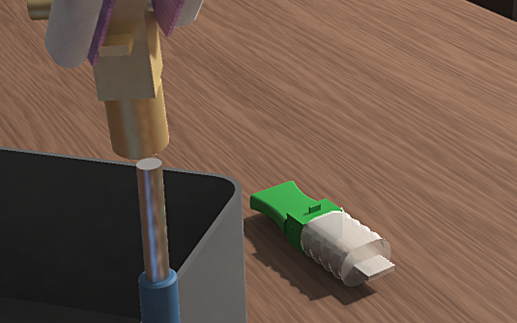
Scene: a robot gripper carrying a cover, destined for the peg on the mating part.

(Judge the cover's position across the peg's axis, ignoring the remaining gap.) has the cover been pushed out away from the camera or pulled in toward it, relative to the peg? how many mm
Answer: pulled in toward the camera, 27.7 mm
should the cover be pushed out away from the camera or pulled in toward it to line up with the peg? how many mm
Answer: pushed out away from the camera, 27.7 mm
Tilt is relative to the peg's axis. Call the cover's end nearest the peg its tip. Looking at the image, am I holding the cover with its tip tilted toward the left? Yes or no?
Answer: No
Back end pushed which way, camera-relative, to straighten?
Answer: Away from the camera.
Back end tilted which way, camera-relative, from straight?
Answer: Toward the camera.
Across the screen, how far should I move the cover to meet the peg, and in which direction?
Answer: 1.3 mm to the right
